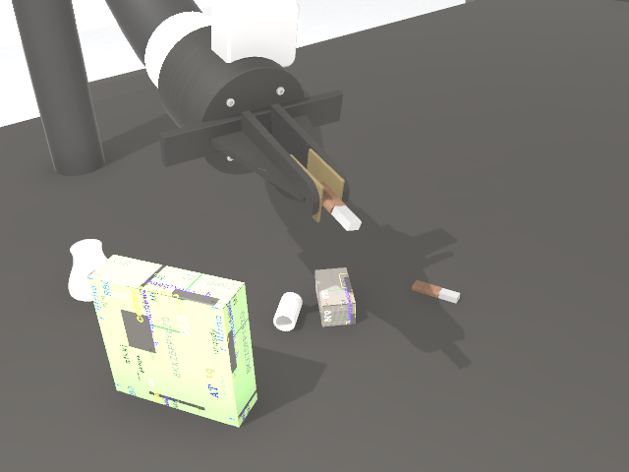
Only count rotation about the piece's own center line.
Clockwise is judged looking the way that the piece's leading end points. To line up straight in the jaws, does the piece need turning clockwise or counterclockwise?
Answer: Clockwise
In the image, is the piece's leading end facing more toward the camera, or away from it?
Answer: Toward
